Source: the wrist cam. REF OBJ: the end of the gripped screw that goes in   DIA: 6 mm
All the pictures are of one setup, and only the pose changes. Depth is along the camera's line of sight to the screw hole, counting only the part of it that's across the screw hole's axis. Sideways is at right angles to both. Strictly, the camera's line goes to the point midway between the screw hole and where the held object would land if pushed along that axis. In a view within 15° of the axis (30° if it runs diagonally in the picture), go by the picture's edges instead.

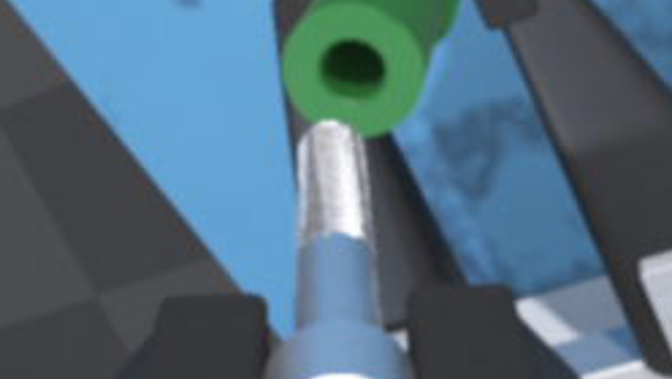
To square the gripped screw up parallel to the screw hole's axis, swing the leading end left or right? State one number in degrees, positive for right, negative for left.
11

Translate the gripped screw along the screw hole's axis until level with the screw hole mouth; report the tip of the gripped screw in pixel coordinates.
(354, 96)

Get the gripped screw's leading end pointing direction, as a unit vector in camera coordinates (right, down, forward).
[-0.04, -0.34, 0.94]

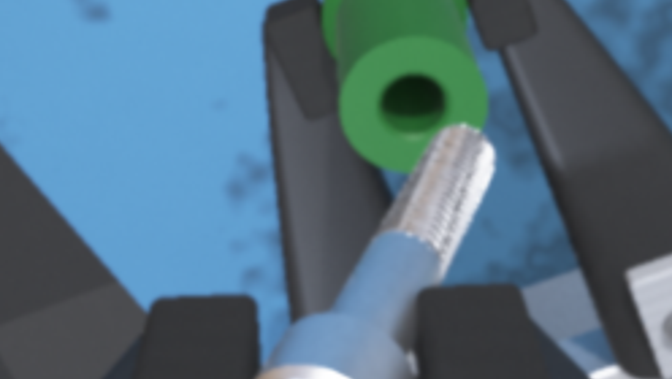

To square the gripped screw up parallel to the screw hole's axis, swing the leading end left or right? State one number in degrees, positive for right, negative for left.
-19

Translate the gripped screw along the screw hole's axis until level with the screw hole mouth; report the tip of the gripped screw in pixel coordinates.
(449, 110)

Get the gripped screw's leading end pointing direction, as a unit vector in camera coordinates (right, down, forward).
[0.31, -0.32, 0.89]

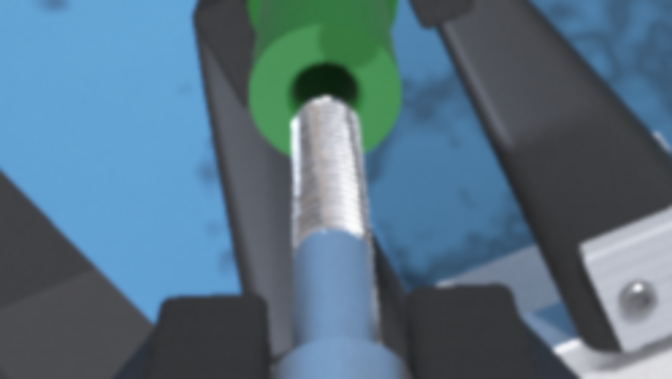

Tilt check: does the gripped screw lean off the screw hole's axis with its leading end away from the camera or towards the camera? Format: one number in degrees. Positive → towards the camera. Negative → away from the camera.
4

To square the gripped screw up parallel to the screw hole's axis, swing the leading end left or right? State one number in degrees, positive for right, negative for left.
1

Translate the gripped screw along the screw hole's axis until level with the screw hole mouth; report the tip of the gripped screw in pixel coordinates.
(325, 95)

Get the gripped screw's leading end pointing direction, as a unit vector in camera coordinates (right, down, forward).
[-0.05, -0.43, 0.90]

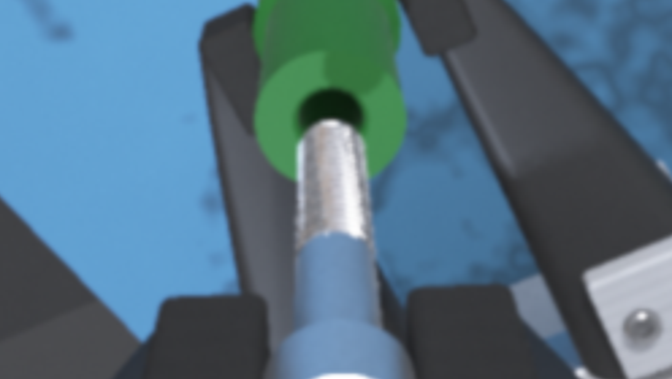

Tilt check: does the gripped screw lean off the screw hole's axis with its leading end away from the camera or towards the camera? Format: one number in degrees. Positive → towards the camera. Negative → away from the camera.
0

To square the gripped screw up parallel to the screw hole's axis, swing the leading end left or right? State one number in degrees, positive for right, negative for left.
0

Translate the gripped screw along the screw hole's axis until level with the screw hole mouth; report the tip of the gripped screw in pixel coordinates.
(330, 121)

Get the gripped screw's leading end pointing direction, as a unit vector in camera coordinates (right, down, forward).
[-0.04, -0.34, 0.94]

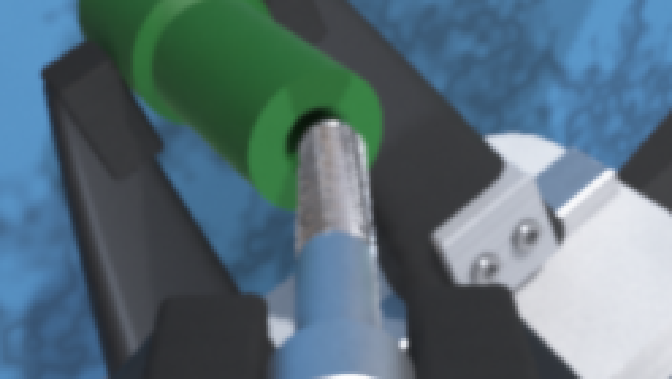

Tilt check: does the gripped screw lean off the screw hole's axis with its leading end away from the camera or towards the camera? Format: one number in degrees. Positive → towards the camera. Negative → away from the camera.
-22

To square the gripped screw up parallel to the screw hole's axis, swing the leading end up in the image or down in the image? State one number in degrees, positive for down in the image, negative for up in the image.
20

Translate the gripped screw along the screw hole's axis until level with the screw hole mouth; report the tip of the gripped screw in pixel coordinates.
(309, 132)

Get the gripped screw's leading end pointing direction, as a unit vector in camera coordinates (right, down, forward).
[-0.04, -0.34, 0.94]

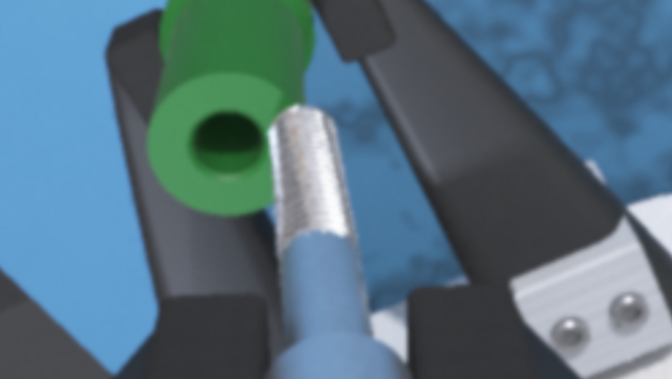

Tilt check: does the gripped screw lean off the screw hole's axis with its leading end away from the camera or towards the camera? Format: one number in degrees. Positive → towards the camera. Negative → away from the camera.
2

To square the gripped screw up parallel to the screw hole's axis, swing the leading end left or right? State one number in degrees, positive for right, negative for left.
2

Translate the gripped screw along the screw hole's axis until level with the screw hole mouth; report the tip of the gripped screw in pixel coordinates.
(302, 127)

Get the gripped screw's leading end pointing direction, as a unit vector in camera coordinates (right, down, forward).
[-0.11, -0.40, 0.91]

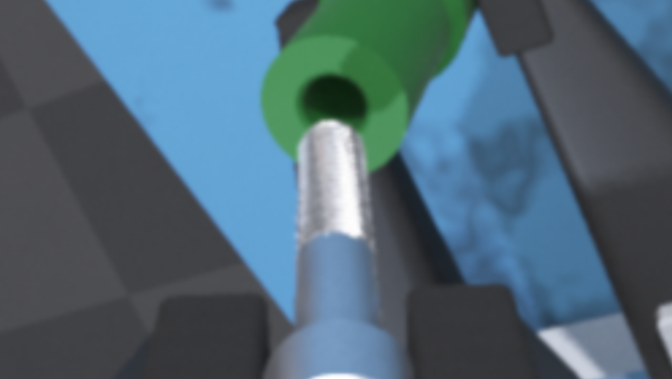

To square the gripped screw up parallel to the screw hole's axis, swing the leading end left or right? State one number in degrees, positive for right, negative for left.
16

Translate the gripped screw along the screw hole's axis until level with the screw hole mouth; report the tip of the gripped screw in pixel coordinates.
(346, 125)

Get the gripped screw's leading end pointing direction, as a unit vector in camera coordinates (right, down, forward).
[-0.04, -0.34, 0.94]

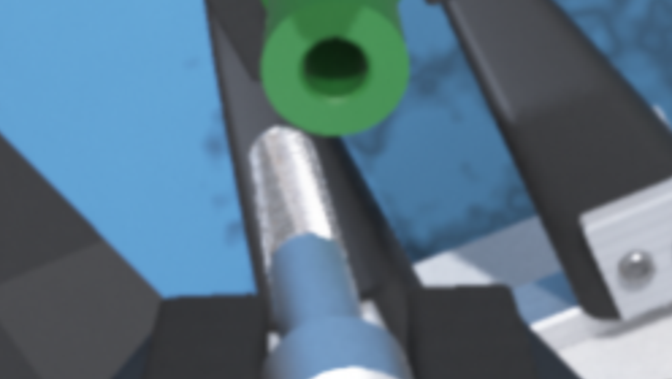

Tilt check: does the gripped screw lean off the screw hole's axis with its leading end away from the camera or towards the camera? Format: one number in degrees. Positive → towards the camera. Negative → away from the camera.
-4

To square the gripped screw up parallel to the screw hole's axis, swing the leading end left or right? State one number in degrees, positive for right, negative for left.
7

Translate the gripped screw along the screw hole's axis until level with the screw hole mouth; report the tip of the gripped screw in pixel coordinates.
(285, 104)

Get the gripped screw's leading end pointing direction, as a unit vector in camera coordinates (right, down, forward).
[-0.16, -0.32, 0.93]
